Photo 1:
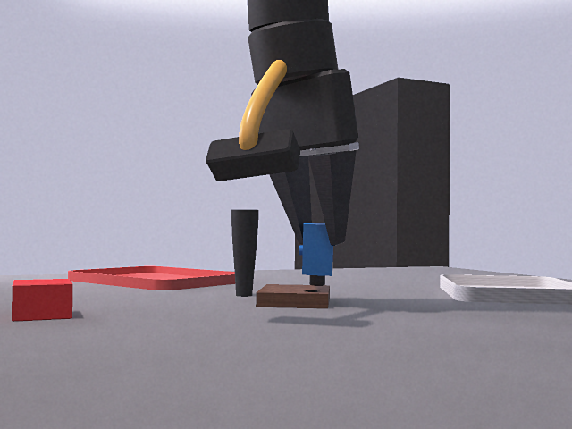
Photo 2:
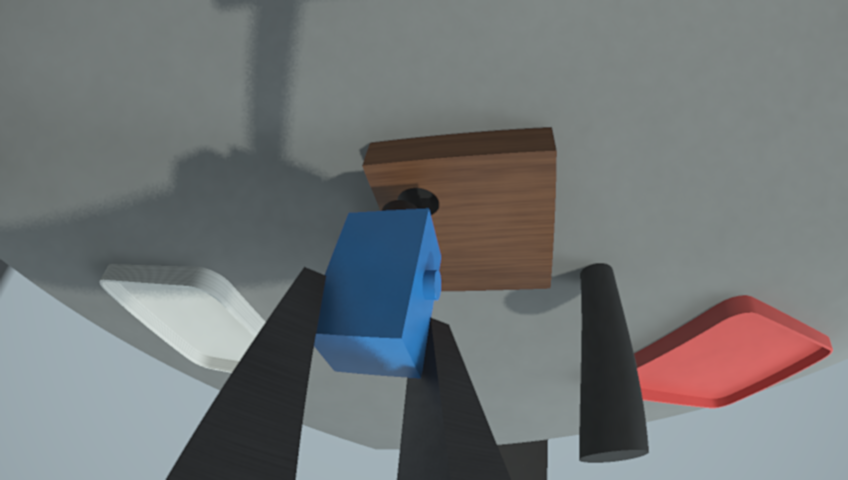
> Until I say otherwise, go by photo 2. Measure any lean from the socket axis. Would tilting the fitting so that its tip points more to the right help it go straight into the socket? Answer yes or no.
no

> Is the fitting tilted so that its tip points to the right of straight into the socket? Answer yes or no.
yes

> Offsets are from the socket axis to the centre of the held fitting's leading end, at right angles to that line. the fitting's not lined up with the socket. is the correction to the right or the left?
to the right

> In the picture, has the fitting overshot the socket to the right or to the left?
It has overshot to the left.

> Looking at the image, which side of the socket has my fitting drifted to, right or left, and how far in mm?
Left, 5.1 mm

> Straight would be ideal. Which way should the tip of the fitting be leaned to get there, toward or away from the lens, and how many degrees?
Toward the lens, 4°
